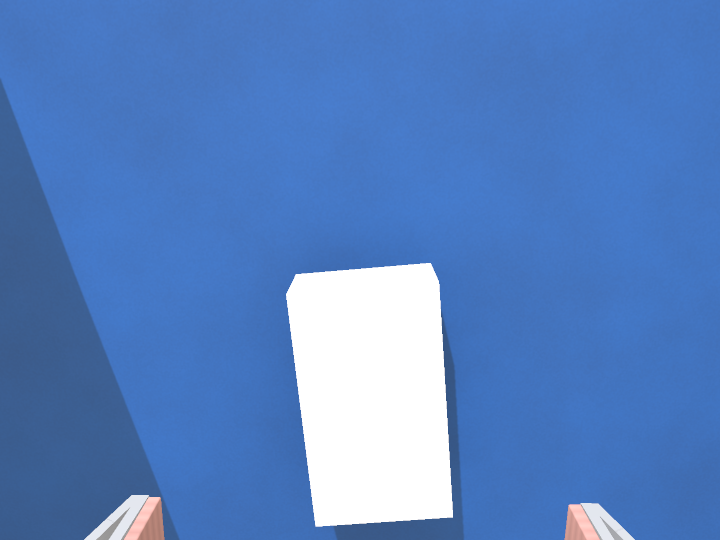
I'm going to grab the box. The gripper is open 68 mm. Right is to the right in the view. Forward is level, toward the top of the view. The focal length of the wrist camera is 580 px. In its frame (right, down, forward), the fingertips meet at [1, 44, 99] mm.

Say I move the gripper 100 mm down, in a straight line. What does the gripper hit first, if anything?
The table

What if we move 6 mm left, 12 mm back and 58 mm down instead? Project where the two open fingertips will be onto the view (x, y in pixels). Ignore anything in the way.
[220, 419] and [470, 423]

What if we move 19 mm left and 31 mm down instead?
[126, 431] and [430, 436]
